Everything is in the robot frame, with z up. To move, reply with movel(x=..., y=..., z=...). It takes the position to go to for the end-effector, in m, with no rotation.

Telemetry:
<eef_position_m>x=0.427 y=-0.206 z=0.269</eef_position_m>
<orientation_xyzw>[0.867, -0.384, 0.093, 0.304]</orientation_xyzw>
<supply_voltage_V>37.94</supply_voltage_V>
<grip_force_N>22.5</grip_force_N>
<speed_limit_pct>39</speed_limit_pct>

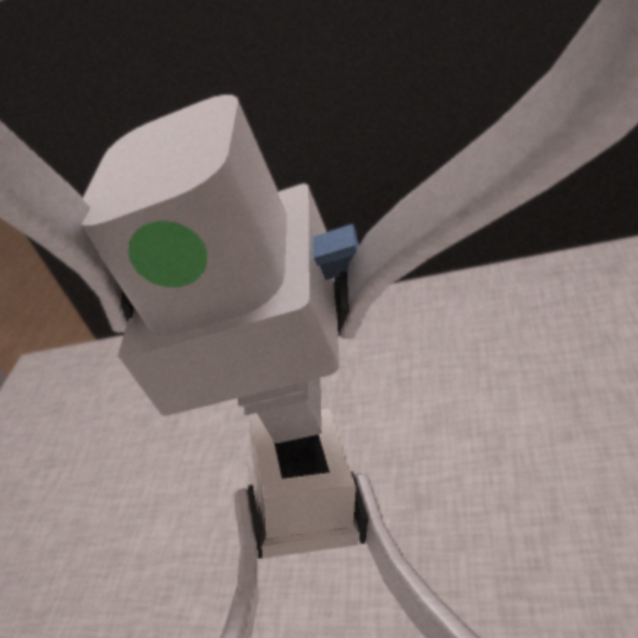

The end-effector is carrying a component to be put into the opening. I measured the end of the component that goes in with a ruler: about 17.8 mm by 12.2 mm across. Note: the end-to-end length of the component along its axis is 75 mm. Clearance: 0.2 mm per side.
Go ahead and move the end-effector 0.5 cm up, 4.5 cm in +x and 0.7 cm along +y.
movel(x=0.472, y=-0.199, z=0.274)
